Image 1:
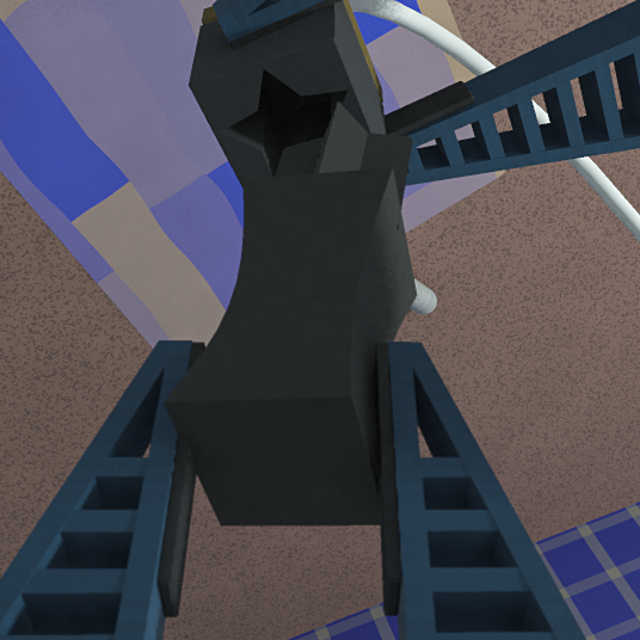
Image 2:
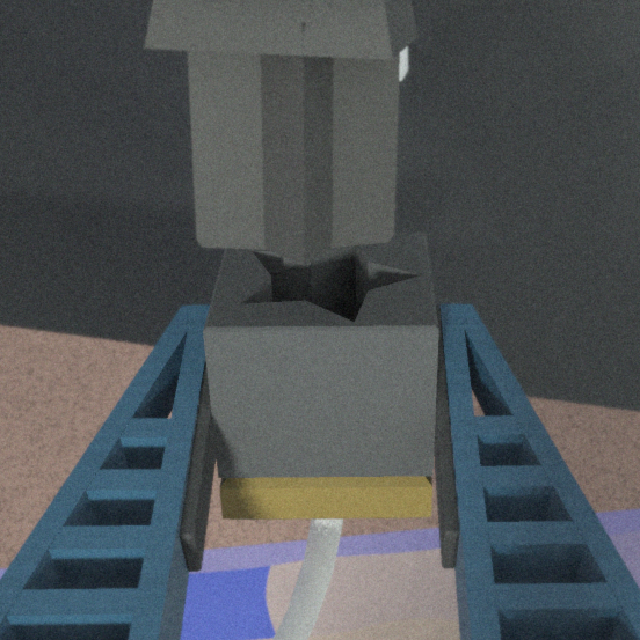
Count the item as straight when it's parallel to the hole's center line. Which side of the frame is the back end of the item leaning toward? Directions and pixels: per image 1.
Left

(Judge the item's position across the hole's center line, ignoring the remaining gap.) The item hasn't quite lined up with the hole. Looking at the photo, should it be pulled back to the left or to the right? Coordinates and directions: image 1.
It should be pulled back to the left.

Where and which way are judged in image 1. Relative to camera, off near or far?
Near

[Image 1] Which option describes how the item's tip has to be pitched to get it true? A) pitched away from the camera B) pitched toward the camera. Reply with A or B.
A

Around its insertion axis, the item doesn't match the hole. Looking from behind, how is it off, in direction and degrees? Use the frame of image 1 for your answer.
Clockwise by 9.2°

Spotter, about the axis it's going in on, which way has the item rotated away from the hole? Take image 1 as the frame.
Clockwise
